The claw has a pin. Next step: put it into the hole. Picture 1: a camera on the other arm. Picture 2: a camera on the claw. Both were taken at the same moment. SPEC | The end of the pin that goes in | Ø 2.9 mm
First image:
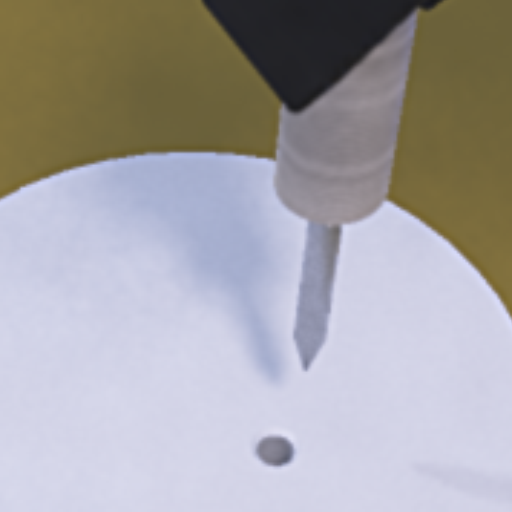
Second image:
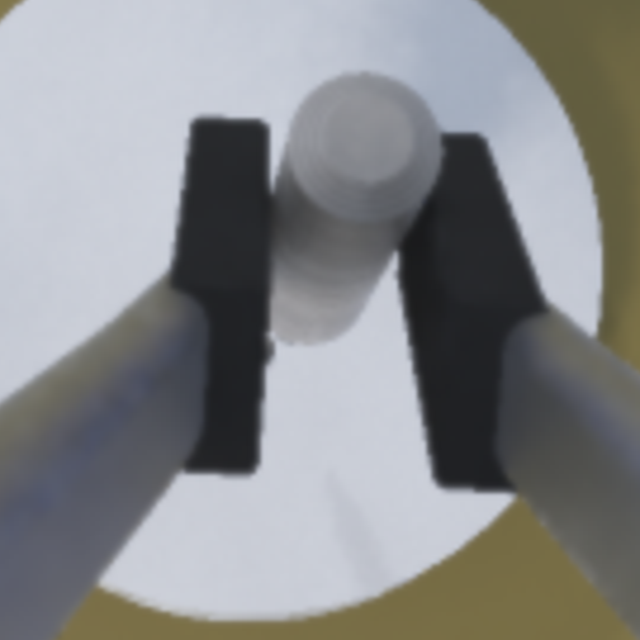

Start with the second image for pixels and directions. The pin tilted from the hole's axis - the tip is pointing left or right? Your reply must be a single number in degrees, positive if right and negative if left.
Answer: -2
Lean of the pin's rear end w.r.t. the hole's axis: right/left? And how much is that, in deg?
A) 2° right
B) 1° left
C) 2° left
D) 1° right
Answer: A
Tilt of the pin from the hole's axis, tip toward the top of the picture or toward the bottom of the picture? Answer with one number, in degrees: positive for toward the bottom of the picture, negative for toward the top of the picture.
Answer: +1
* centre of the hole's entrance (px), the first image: (275, 446)
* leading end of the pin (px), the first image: (305, 369)
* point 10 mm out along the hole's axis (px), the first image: (284, 379)
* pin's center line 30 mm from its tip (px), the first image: (340, 116)
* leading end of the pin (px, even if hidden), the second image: (286, 337)
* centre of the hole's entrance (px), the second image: (255, 347)
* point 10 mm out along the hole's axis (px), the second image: (258, 329)
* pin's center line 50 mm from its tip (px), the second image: (342, 202)
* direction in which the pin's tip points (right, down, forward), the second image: [-0.05, 0.34, 0.94]
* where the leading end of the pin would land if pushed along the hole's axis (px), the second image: (282, 354)
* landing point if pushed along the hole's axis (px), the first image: (296, 434)
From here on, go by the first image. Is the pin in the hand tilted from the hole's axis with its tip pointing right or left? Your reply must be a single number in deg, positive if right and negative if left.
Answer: 0
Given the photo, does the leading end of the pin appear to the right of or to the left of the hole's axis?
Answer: right
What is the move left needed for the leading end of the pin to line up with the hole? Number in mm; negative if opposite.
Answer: +1.8
